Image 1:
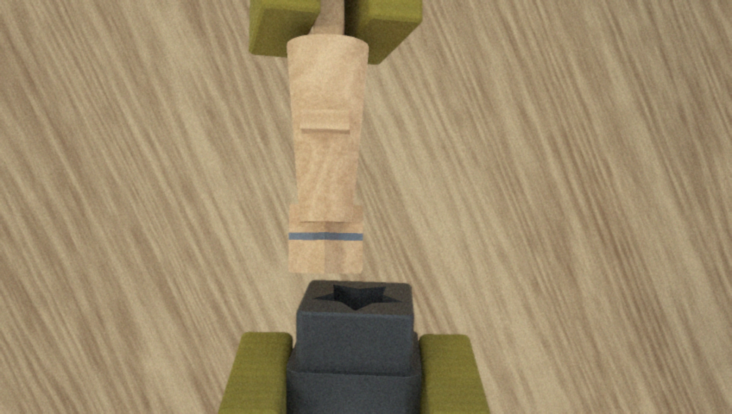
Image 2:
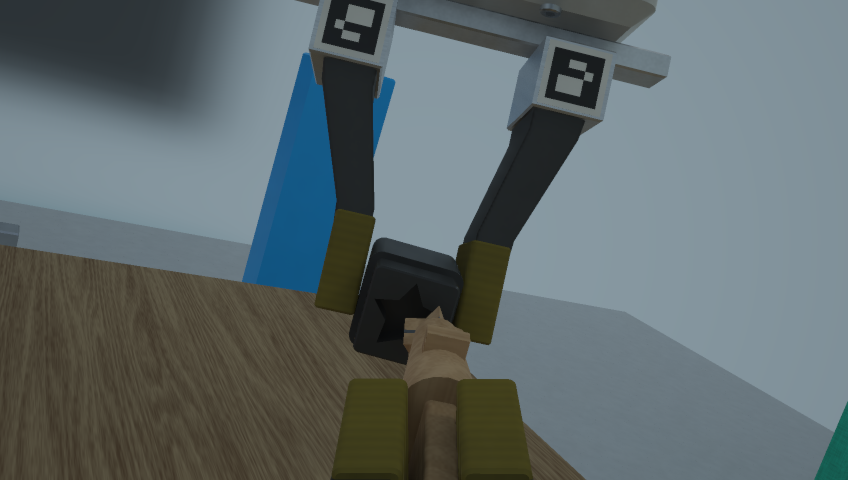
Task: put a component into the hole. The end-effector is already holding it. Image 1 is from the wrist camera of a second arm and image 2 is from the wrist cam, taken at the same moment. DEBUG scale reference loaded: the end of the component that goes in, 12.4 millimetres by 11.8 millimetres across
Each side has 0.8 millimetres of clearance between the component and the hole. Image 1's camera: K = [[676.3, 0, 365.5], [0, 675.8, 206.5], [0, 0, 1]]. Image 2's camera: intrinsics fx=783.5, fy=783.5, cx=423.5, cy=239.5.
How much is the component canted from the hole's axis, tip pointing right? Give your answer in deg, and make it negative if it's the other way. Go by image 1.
0

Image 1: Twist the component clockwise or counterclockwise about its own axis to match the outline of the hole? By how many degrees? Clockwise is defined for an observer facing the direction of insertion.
3° clockwise

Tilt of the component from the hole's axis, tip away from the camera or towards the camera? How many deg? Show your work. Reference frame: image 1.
If it were straight, the component would be seen about 75° from end-on
It's seen about 88° from end-on
Its back end leans 88 - 75 = 13° away from the camera, so its tip points towards the camera
Final answer: 13° towards
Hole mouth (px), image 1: [357, 296]
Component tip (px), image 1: [325, 272]
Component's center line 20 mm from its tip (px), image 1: [327, 156]
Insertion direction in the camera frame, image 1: [-0.03, 0.99, 0.16]
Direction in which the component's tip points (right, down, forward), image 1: [-0.01, 1.00, -0.07]
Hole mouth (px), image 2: [406, 319]
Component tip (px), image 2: [432, 331]
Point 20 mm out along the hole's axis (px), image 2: [407, 345]
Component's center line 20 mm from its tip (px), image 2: [432, 382]
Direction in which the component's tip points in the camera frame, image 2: [0.01, -0.36, 0.93]
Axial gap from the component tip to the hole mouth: 3.9 mm
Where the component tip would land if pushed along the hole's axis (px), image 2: [431, 327]
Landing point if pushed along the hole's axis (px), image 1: [325, 294]
